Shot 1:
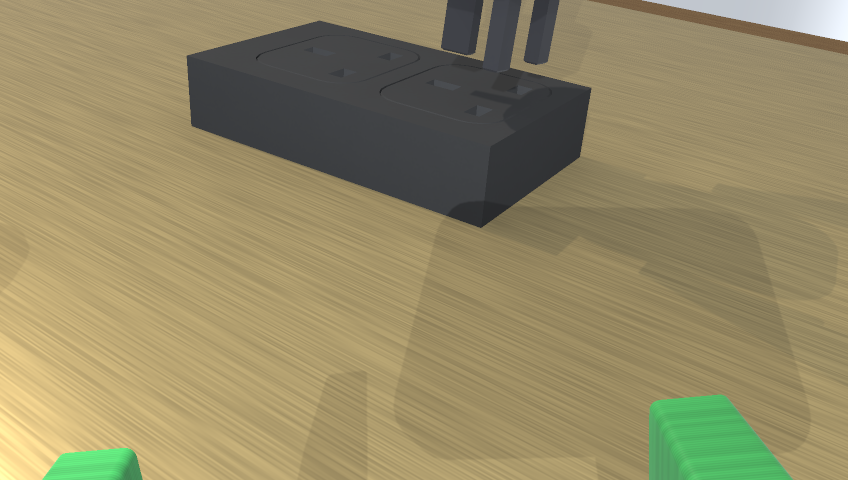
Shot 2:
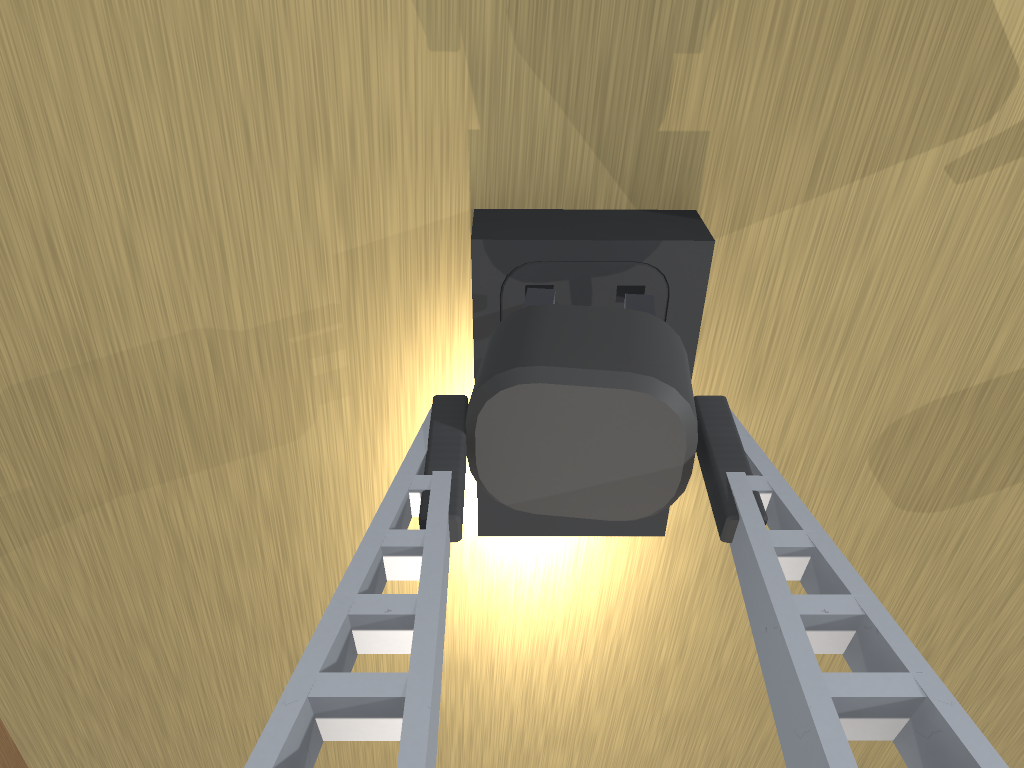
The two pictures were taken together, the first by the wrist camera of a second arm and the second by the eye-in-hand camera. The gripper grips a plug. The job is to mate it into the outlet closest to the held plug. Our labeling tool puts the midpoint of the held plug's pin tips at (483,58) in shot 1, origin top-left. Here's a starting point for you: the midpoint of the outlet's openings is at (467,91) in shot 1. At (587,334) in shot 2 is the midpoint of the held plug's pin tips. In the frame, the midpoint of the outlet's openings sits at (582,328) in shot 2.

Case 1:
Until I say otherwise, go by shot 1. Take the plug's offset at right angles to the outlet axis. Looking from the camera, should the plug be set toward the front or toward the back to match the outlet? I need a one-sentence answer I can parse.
It should be set toward the back.
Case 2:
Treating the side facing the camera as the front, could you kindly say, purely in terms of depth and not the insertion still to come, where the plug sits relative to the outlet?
In front of it
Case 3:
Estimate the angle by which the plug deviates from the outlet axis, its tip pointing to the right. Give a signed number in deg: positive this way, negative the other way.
-3
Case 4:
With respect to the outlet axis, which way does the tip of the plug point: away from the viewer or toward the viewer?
Toward
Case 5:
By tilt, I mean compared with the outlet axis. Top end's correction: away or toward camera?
toward
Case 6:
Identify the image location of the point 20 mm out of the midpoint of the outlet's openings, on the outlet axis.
(475,13)
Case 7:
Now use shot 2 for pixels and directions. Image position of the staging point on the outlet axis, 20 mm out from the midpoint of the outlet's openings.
(590,371)
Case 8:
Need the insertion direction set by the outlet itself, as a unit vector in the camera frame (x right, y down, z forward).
[-0.01, -0.55, 0.84]
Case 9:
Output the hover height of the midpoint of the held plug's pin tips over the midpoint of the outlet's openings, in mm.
10 mm
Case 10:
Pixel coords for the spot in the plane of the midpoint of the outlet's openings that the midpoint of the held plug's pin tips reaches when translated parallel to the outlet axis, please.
(583,315)
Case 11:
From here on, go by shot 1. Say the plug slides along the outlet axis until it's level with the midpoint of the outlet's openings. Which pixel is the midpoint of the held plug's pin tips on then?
(479,94)
